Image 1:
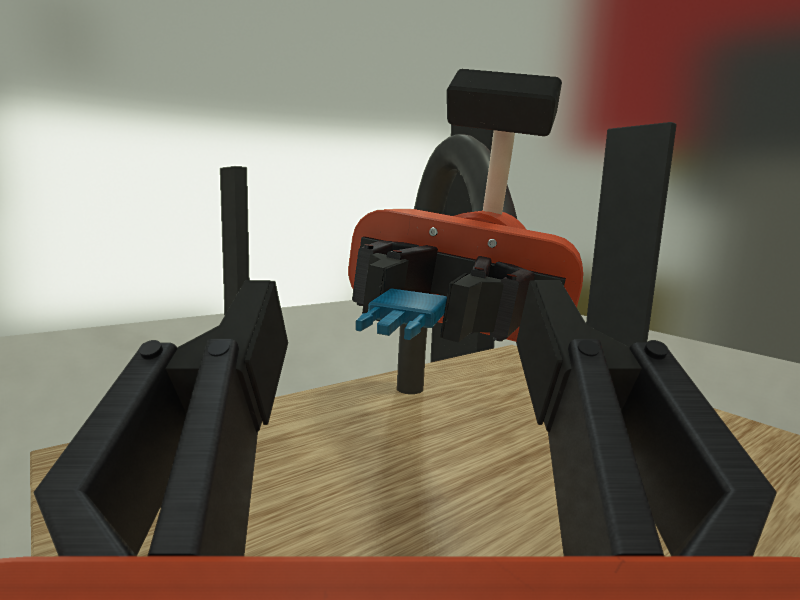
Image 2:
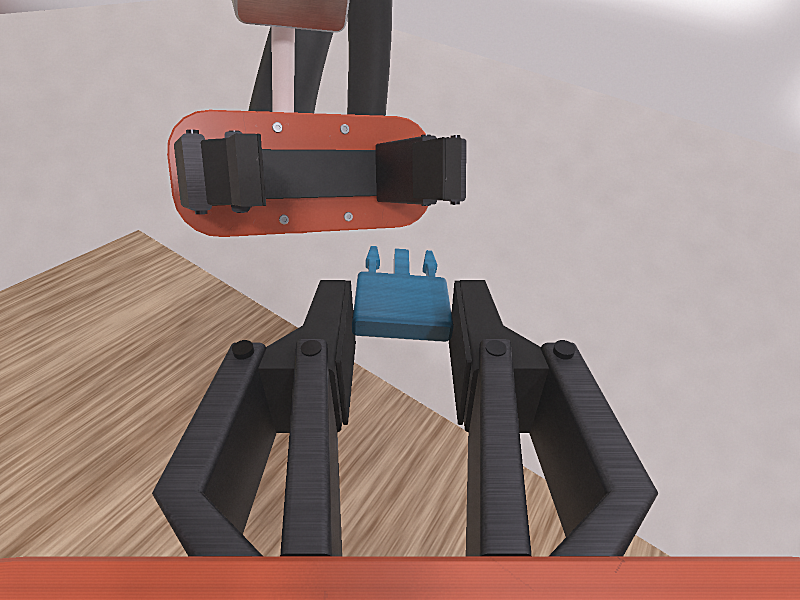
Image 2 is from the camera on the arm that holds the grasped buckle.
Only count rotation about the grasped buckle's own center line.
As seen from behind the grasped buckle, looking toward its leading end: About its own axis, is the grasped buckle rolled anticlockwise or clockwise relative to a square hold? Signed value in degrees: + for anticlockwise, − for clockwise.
-5.3
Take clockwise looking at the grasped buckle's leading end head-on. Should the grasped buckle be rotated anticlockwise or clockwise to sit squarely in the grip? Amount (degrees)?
Clockwise, 5.3°
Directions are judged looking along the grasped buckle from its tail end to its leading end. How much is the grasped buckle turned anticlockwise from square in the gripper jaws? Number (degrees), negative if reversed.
-5.3
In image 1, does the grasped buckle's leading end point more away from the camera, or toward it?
Toward
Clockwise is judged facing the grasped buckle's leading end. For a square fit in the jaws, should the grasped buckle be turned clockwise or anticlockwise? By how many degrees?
Clockwise, 5.3°
